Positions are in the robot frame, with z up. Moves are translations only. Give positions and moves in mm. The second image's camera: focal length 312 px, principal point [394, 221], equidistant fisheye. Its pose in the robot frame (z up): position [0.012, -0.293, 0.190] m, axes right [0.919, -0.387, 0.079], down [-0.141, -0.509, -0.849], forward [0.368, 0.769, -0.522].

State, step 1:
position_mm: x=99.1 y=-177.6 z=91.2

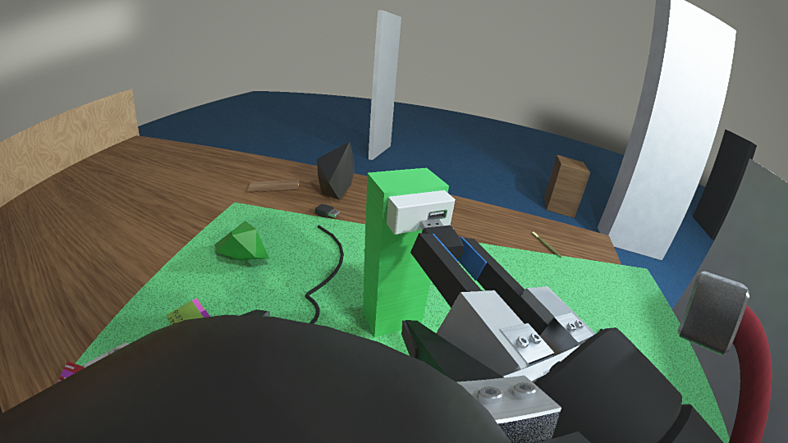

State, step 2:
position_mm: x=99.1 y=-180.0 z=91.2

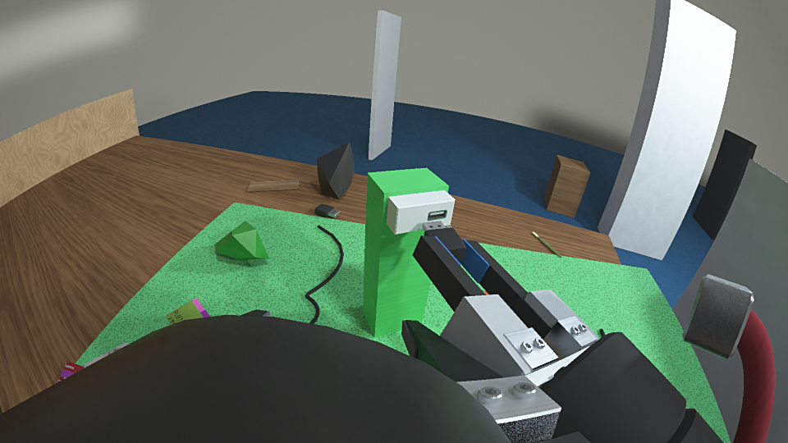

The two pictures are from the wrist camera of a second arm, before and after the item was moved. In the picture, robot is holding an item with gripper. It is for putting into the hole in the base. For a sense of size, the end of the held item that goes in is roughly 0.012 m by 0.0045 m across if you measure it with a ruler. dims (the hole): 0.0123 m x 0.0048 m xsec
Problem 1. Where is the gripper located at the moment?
x=99.1 y=-180.0 z=91.2
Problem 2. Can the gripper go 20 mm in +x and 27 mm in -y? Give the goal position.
x=119.1 y=-207.0 z=91.2
